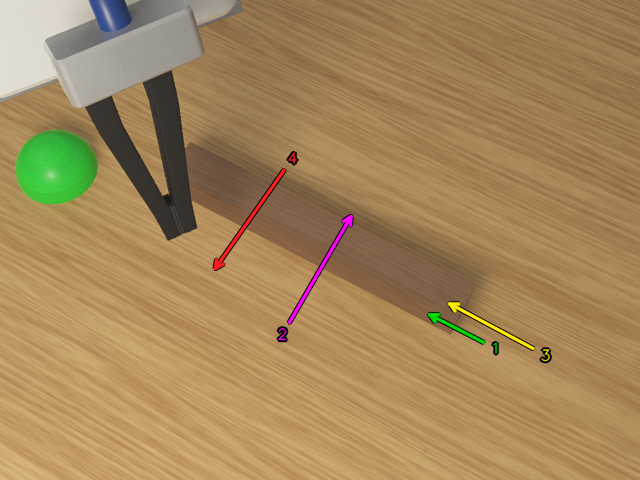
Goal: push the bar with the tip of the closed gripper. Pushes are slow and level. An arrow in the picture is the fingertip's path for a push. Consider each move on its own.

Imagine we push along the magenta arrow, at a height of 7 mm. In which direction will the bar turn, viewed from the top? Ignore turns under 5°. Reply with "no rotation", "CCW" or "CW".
CCW

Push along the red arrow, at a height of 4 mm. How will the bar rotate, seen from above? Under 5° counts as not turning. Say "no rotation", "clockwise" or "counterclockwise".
counterclockwise
